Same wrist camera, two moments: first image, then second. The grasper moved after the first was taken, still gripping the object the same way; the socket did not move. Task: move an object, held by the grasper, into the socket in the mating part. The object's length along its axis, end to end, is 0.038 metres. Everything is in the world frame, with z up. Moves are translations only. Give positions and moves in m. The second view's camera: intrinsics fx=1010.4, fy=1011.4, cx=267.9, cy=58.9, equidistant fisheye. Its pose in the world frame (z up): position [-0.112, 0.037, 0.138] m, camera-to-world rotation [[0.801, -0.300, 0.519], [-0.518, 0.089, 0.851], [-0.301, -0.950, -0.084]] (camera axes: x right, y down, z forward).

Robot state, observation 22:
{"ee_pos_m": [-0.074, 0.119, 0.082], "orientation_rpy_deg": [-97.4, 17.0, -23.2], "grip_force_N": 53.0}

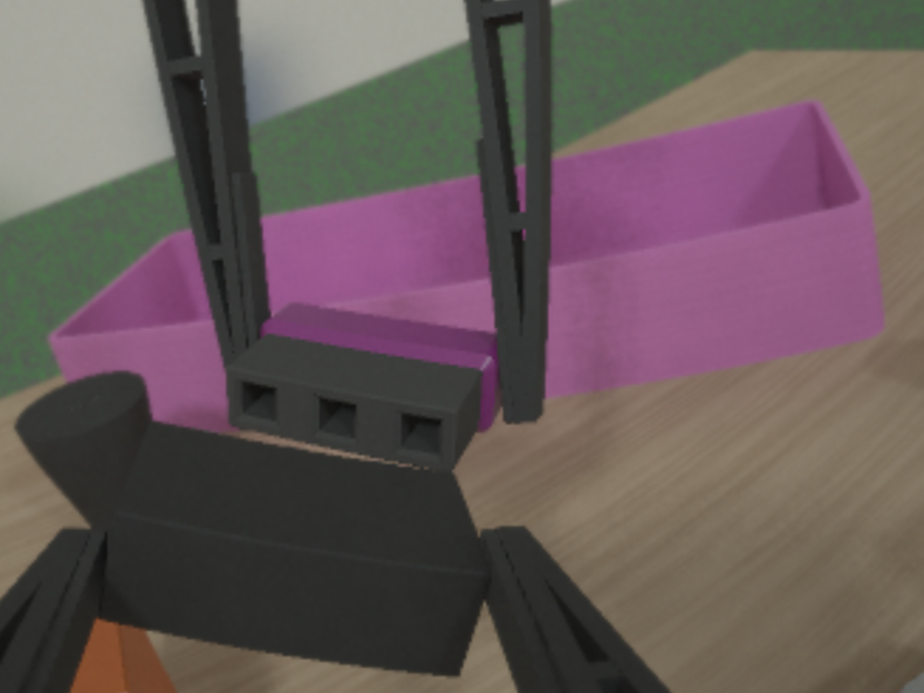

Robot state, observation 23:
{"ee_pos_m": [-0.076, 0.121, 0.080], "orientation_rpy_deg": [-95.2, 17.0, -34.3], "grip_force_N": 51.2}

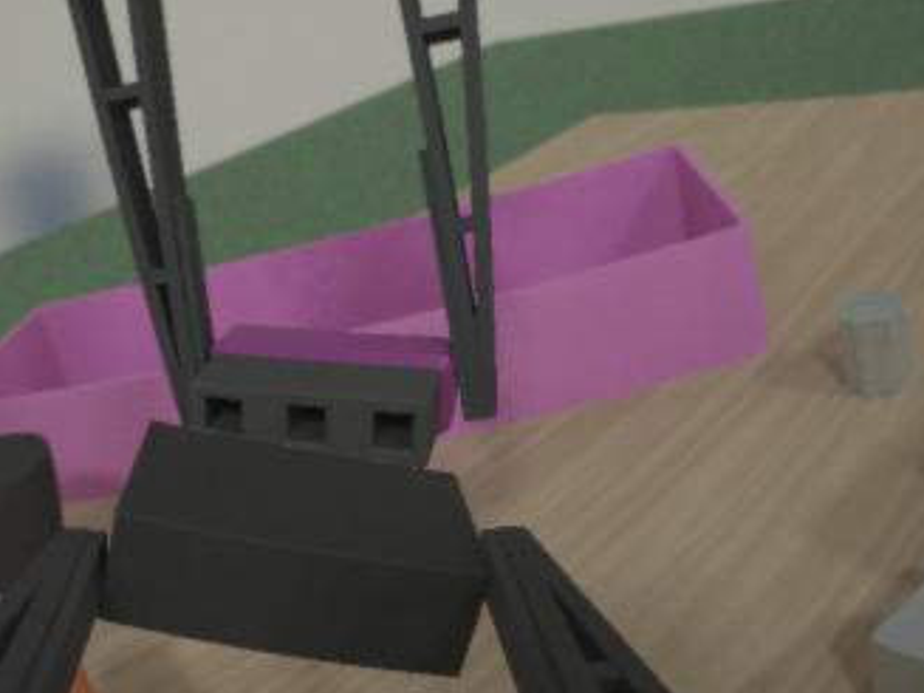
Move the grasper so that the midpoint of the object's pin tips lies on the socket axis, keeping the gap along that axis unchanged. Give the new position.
[-0.075, 0.121, 0.082]
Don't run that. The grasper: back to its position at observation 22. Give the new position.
[-0.074, 0.119, 0.082]
